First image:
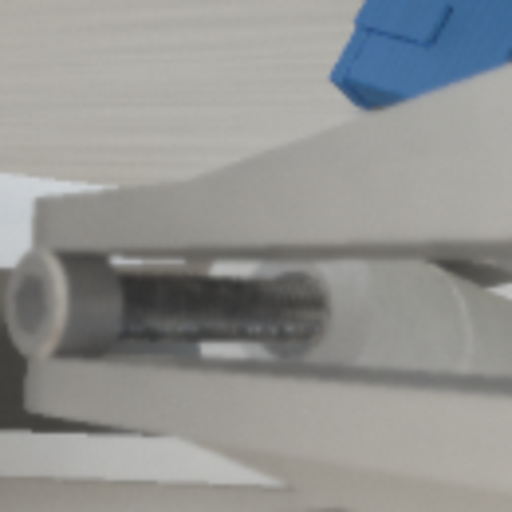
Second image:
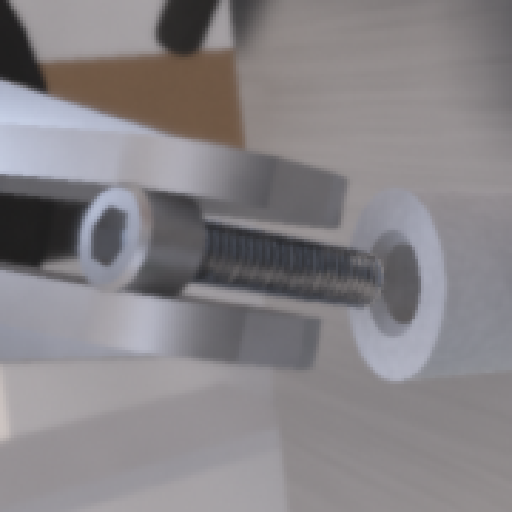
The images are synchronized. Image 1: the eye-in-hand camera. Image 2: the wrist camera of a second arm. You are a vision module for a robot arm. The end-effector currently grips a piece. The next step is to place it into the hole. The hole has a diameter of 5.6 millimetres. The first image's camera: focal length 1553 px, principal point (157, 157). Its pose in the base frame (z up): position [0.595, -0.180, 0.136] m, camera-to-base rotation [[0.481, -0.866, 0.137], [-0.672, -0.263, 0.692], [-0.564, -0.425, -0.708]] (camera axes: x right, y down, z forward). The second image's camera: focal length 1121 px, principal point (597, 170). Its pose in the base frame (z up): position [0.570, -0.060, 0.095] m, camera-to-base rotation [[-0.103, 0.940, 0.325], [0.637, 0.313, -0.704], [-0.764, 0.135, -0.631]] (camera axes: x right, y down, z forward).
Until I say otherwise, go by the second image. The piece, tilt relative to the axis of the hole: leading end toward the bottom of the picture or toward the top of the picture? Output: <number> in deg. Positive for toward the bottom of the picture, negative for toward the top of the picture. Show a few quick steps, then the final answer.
Leading end at (365, 280)
10 mm back along its center line: (251, 260)
If it were straight, that would be at (224, 284)
The difference has a component of 23.1 px toward the top of the picture
At about 16.04 px/mm, that's 23.1 / 16.04 = 1.4 mm
Its back end leans asin(1.4 / 10) = 8° that way, so its leading end points toward the bottom of the picture
So: 8
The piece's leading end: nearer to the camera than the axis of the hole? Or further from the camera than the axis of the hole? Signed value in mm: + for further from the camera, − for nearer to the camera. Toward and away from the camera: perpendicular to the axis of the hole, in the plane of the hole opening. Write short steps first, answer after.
The second image: leading end at (365, 280), hole at (392, 283)
The first image: leading end at (308, 311), hole at (282, 311)
Let g be the gap along the axis, d the offset away from the second image's camera, and s the offset downward in the second image
s ≈ -0.3 mm
In the second image it looks 1.8 mm out along the axis: 0.86 g + 0.5 d = 1.8
In the first image it looks -1.5 mm out along the axis: 0.58 g - 0.77 d + 0.27 s = -1.5
Solving: g = 0.7 mm, d = 2.4 mm
So: 2.4
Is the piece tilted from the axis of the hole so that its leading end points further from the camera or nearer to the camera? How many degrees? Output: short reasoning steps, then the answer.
If it were straight, the piece would be seen about 61° from end-on
It's seen about 45° from end-on
Its back end leans 61 - 45 = 16° nearer to the camera, so its leading end points further from the camera
So: Further, 16°
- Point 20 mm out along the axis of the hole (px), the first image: (75, 240)
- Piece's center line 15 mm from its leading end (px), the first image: (104, 305)
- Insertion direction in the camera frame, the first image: [0.61, 0.26, 0.75]
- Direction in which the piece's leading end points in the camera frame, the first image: [0.81, 0.08, 0.58]
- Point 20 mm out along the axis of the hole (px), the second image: (80, 294)
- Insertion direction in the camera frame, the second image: [0.76, 0.04, 0.65]
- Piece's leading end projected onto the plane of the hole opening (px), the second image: (374, 280)
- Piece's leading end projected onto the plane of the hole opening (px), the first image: (314, 313)
